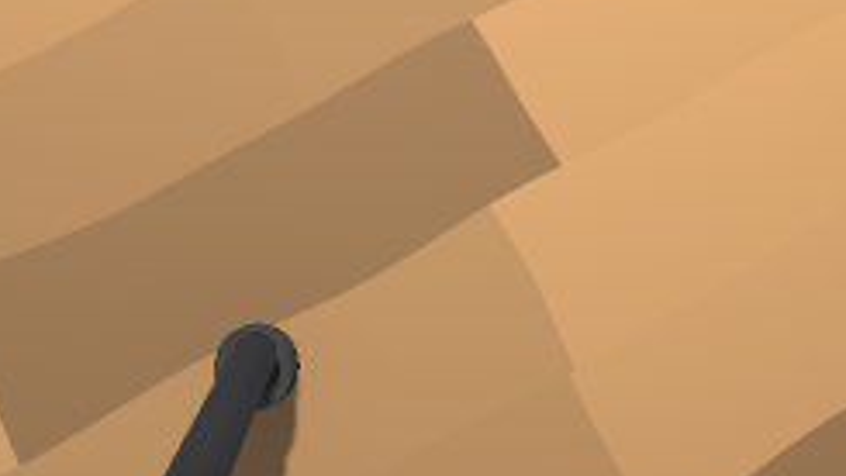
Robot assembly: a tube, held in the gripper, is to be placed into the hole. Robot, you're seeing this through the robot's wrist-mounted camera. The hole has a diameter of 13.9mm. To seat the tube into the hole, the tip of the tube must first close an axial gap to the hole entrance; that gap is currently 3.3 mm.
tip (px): (255, 352)
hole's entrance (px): (253, 372)
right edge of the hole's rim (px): (280, 371)
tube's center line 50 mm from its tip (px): (224, 419)
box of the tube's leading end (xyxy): [233, 331, 276, 373]
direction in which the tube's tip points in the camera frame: [-0.01, -0.11, 0.99]
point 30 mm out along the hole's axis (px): (249, 378)
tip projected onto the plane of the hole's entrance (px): (255, 352)
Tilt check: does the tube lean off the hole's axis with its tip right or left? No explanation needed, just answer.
right
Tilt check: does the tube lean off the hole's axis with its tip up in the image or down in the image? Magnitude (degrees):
up, 14°
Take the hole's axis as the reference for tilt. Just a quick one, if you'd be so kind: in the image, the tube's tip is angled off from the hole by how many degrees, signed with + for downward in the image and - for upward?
-14°
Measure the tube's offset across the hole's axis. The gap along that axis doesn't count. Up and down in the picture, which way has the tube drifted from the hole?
Up
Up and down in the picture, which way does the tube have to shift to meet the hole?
Down
